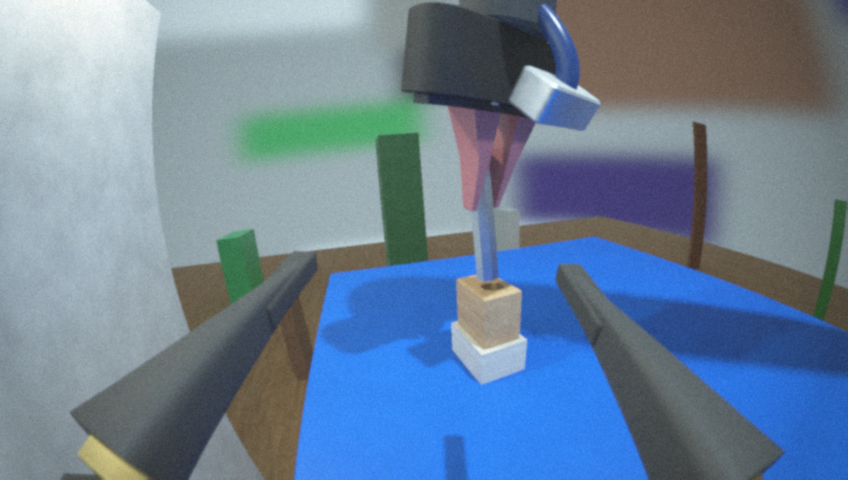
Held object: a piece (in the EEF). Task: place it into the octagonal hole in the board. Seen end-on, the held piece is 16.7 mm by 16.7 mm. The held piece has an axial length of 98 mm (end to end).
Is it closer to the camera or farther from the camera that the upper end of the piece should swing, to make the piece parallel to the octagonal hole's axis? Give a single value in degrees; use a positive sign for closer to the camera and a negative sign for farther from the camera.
-3
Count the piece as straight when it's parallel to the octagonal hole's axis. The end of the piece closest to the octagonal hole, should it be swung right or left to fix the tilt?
It should be swung left.
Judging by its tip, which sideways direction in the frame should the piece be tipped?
Left
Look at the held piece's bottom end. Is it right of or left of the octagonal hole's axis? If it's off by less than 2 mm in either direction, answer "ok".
Left
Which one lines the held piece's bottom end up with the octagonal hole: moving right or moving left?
Right
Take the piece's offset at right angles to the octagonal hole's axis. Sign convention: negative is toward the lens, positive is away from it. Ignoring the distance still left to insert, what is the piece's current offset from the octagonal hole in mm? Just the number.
-3.6
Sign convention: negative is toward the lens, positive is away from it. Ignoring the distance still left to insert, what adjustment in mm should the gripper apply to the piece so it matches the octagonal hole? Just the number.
3.6
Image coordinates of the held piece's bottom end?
(487, 276)
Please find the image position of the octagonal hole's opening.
(492, 285)
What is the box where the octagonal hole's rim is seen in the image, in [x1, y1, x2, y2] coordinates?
[481, 281, 503, 290]
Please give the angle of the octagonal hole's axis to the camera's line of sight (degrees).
68
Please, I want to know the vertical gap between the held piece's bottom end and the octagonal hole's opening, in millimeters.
9.1
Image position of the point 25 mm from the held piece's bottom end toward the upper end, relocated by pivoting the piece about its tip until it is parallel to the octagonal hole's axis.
(487, 245)
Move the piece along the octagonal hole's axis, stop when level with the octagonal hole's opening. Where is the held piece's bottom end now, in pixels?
(488, 287)
